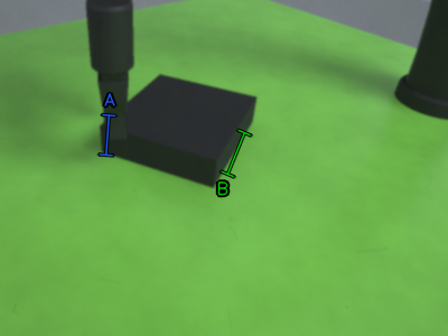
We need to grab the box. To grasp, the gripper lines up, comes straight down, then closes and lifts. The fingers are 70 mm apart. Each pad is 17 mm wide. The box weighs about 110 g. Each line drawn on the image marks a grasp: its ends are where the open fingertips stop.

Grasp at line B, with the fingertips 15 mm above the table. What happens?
A finger hits the box on the way in.
